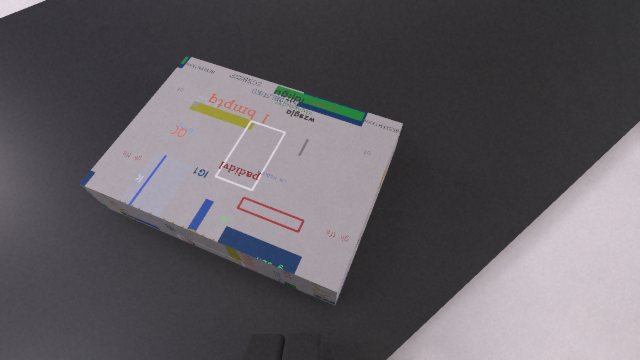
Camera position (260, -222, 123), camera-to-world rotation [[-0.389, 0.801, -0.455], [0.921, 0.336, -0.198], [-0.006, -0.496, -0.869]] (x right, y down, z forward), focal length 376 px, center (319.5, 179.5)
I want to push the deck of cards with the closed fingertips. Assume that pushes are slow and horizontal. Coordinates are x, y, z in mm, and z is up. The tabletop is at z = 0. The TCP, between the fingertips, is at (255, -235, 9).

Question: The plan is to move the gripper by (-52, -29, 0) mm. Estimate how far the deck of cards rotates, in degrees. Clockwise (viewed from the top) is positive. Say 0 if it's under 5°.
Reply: -26

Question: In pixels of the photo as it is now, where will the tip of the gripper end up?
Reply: (275, 171)

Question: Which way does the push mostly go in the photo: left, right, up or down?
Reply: up
